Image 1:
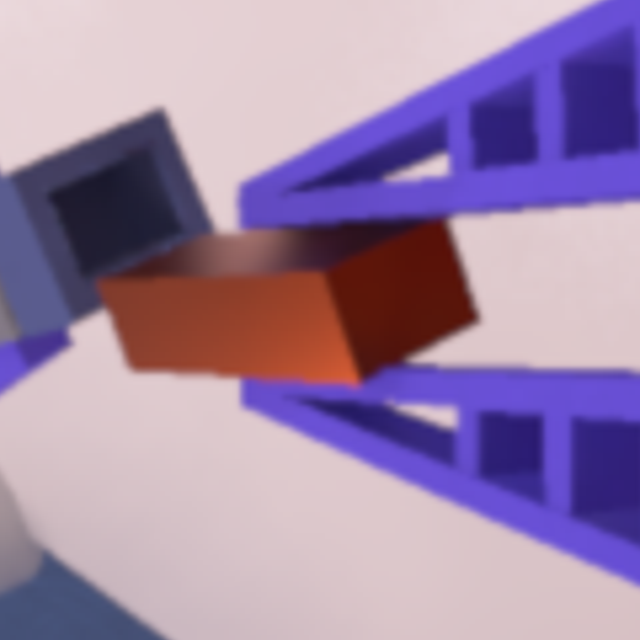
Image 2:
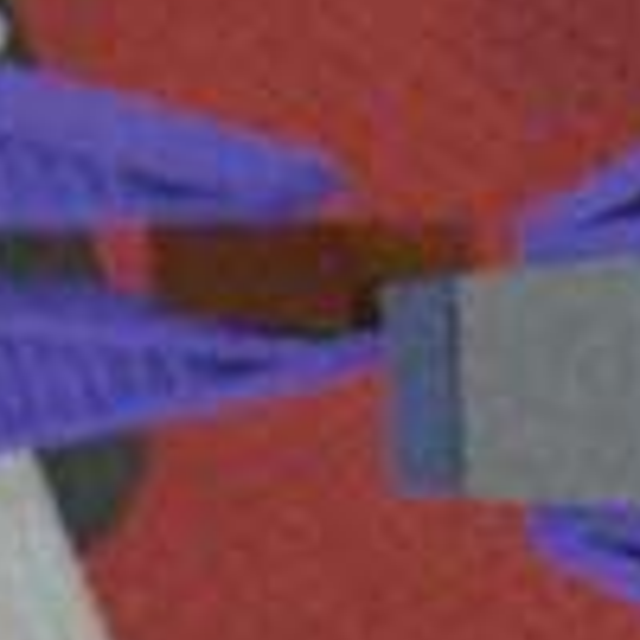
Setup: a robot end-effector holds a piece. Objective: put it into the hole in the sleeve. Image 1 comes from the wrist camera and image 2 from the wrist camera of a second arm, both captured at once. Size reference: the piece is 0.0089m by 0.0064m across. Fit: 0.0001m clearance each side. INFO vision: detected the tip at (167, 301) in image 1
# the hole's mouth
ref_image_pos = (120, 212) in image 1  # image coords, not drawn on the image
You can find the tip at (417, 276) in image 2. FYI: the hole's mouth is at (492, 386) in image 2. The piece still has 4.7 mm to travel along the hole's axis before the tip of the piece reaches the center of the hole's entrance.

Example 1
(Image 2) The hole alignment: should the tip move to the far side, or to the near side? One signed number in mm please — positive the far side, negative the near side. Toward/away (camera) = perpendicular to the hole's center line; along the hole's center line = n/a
2
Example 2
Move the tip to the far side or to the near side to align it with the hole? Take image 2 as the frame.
Far side
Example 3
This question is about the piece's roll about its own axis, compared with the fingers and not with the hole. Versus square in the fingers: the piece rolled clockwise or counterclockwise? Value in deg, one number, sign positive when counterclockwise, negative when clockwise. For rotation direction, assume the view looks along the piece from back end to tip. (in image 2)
20
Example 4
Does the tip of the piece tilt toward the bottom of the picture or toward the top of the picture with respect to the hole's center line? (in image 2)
Down
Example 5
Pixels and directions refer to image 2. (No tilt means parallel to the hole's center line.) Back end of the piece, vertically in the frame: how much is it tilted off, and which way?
5°, up
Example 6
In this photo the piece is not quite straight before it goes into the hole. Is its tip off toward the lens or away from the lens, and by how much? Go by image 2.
Away from the lens, 6°
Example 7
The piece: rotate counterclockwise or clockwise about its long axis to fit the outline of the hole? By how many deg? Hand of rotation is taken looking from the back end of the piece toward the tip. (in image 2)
2° counterclockwise
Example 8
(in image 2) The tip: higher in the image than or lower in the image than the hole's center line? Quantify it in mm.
7 mm higher
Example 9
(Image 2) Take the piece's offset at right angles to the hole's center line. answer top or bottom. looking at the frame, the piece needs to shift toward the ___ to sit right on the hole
bottom
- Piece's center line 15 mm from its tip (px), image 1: (285, 300)
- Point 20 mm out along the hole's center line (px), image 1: (285, 155)
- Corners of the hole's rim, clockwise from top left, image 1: (49, 191), (151, 145), (188, 231), (88, 280)
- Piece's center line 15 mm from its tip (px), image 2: (290, 270)
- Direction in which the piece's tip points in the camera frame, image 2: [0.63, 0.02, -0.77]
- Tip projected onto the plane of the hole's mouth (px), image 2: (454, 272)
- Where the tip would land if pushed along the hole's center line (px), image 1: (132, 310)
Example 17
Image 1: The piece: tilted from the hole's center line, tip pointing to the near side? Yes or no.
No
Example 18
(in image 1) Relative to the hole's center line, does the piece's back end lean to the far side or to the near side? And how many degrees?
5° to the near side
